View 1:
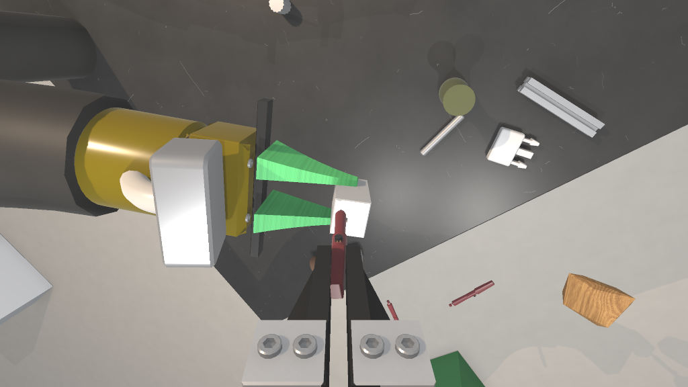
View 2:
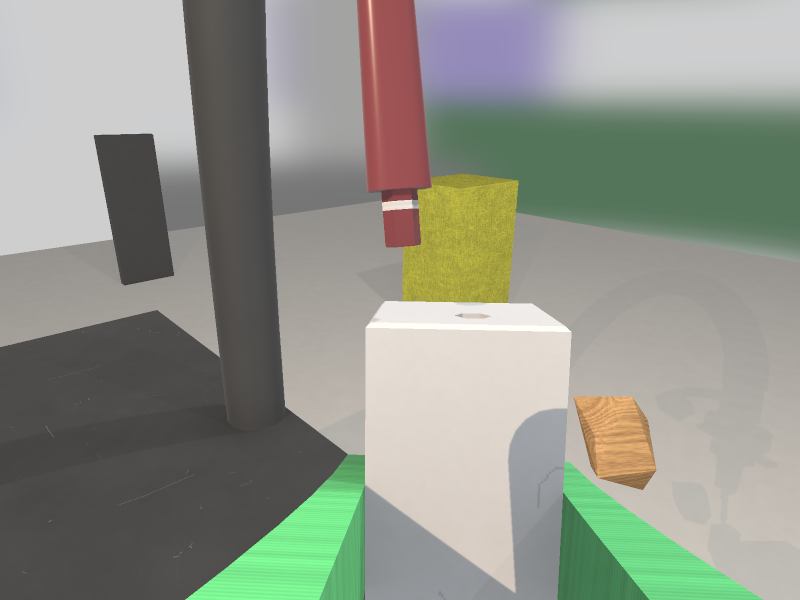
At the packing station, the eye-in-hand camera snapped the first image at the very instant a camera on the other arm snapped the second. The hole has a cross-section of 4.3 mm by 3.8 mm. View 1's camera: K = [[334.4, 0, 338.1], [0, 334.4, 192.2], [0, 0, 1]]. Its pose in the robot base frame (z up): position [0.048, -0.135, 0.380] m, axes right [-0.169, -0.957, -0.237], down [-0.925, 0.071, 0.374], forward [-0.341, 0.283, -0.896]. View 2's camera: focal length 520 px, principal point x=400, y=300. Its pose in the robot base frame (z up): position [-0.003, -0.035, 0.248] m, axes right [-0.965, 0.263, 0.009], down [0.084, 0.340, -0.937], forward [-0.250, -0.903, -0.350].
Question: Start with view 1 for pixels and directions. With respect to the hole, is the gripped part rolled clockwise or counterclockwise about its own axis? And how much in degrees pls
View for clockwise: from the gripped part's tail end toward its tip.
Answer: counterclockwise, 12 degrees
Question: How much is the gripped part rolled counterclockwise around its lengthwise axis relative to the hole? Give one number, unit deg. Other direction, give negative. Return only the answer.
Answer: 12
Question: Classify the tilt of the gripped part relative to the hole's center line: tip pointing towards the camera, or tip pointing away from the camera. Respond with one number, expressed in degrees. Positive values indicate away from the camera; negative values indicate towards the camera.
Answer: 5
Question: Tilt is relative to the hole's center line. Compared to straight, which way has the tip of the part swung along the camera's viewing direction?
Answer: Away from the camera
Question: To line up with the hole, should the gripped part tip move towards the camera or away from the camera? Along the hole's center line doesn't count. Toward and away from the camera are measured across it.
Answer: away
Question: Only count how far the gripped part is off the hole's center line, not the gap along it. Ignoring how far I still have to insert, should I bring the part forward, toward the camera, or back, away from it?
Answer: I should bring it back.
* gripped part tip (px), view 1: x=340, y=212
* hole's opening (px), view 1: x=344, y=220
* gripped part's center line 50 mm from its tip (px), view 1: x=338, y=266
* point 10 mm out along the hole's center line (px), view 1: x=344, y=229
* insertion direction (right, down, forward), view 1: [0.01, -0.41, 0.91]
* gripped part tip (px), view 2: x=403, y=246
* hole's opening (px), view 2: x=472, y=315
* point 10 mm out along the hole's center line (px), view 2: x=475, y=229
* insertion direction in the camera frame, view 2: [-0.01, 0.99, 0.13]
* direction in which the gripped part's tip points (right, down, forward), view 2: [0.08, 0.99, 0.15]
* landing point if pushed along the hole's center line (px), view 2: x=402, y=318
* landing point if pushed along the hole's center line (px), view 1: x=341, y=205
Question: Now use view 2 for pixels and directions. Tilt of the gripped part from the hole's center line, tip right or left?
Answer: right
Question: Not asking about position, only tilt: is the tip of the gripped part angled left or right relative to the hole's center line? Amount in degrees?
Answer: right, 5 degrees
